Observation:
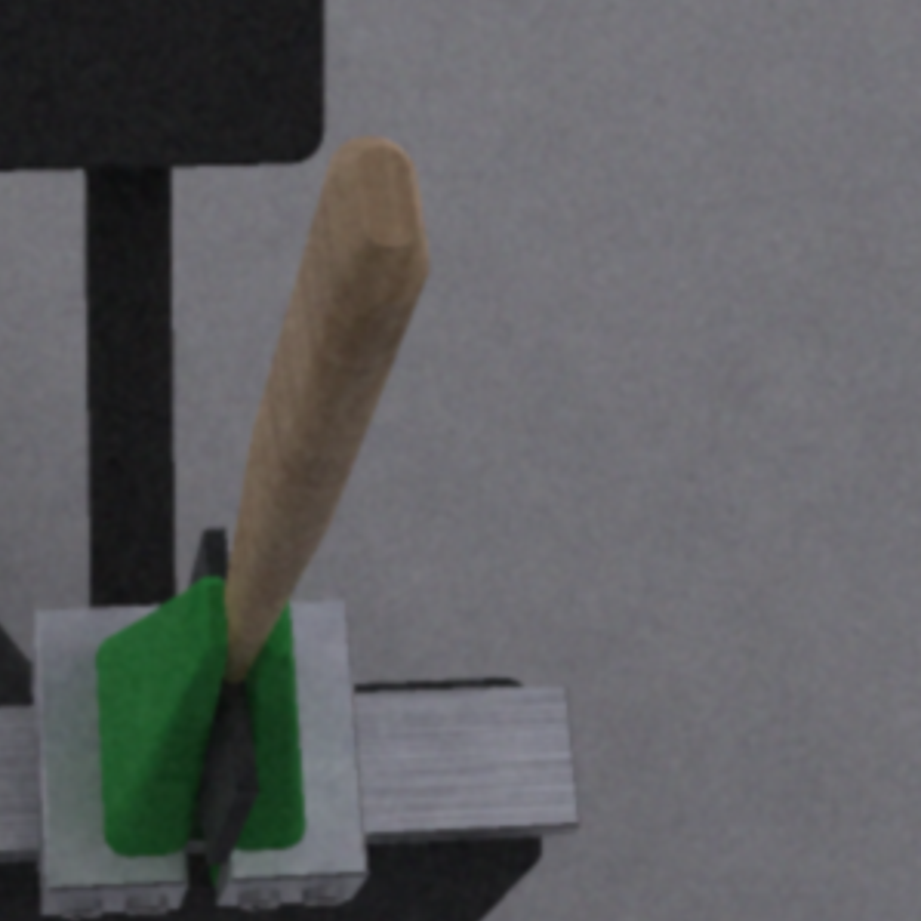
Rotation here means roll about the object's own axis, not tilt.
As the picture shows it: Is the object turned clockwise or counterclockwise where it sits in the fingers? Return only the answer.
counterclockwise
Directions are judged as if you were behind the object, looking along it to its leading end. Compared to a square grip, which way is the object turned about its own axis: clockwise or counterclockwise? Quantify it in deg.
clockwise, 3.6°
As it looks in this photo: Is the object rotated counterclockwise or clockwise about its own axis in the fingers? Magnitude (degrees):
counterclockwise, 3.6°
